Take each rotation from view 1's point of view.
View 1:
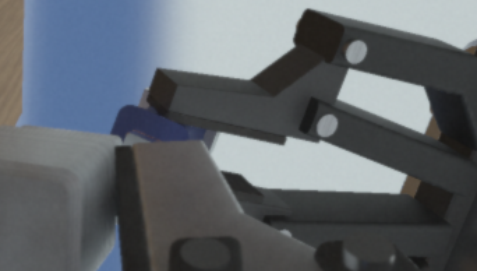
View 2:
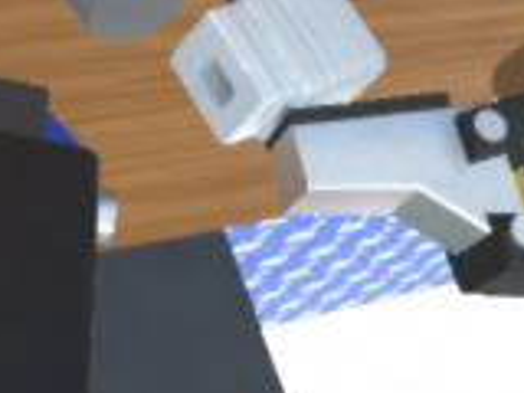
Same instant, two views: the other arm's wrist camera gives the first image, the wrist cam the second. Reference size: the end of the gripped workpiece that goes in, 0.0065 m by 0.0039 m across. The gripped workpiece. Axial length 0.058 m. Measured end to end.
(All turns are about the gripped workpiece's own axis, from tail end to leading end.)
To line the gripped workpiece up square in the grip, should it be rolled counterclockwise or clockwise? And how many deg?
0.0°

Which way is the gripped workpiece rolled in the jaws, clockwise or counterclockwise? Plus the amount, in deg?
0.0°

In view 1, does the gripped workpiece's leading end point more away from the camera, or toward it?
Toward
